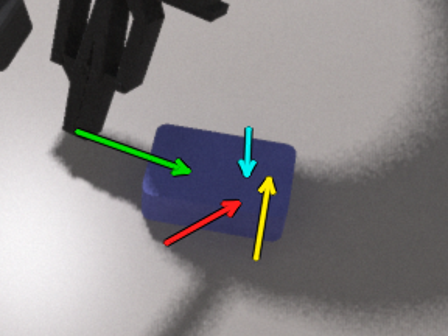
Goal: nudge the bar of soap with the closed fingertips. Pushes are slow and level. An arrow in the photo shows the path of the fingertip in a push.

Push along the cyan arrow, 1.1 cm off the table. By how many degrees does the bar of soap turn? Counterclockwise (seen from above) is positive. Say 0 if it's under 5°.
-25
